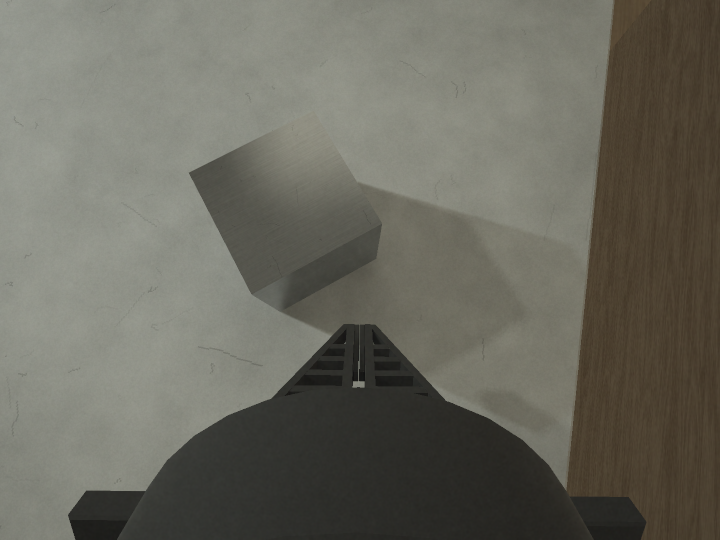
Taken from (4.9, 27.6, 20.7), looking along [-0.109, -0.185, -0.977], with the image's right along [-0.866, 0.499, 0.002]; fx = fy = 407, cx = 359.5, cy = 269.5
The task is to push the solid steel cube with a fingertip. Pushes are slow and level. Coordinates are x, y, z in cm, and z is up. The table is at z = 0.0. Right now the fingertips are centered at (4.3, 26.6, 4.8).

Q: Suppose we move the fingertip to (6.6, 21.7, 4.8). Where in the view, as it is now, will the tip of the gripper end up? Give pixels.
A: (250, 251)

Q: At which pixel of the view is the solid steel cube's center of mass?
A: (295, 221)

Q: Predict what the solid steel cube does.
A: It slides, and turns clockwise by about 30° (seen from above).
